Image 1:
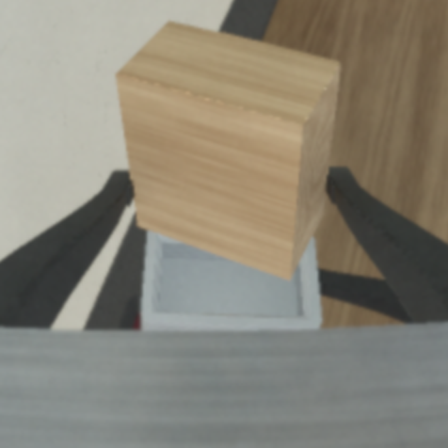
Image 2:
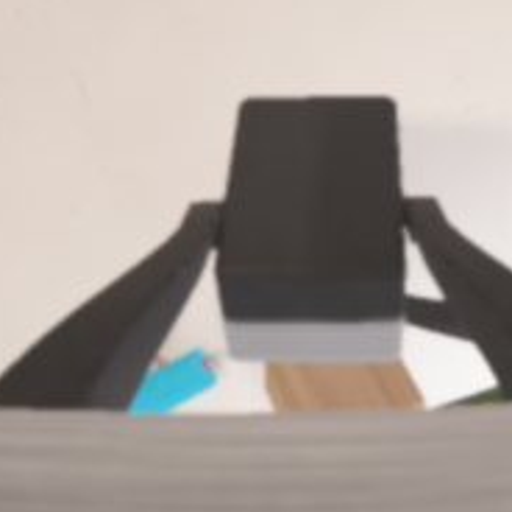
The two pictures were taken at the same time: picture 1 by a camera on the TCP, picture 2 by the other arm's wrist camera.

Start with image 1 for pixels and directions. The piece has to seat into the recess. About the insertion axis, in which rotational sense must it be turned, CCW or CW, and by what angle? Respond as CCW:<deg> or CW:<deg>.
CCW:26

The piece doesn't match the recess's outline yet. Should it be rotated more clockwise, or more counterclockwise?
It should be rotated more counterclockwise.

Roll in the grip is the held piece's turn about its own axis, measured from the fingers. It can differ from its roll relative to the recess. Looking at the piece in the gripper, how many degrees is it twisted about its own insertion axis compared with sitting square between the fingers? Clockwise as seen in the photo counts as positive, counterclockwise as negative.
26°

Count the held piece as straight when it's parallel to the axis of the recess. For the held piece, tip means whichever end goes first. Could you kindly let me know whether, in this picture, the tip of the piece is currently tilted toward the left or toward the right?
The tip is tilted toward the right.

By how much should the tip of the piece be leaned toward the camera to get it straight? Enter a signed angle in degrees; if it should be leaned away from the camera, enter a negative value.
-4°

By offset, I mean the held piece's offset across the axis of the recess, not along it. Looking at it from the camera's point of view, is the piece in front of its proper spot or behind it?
front

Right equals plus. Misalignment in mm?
-2.6 mm

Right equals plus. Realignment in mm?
2.6 mm
